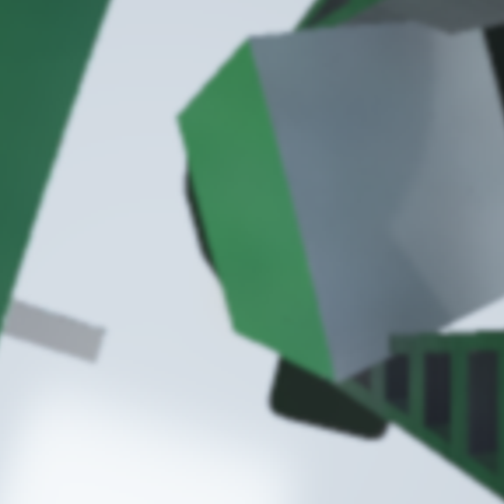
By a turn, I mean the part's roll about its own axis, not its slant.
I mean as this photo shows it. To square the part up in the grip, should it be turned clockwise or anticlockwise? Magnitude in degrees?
18 degrees clockwise

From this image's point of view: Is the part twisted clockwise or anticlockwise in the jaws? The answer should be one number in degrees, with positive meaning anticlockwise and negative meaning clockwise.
18

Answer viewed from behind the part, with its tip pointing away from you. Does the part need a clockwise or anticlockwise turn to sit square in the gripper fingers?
Clockwise
